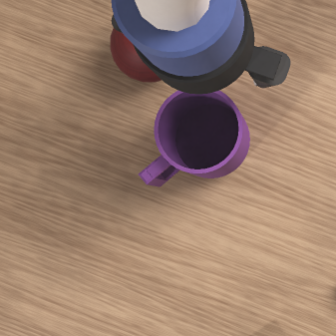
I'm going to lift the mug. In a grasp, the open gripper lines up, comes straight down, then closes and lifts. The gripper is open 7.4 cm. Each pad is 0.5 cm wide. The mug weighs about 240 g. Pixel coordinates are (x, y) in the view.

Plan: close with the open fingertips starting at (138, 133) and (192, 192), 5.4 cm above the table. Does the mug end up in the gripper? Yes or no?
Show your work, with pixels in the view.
Way in: clear.
The fingers overlap it by 3.8 cm from their tips.
Width at the pads: 0.6 cm
Once gripped, the pads press on it head-on.
Weight: about 240 g
Center of mass: (200, 139), 3.8 cm horizontally from the middle of where it's gripped
The pads can hold that.
Answer: Yes
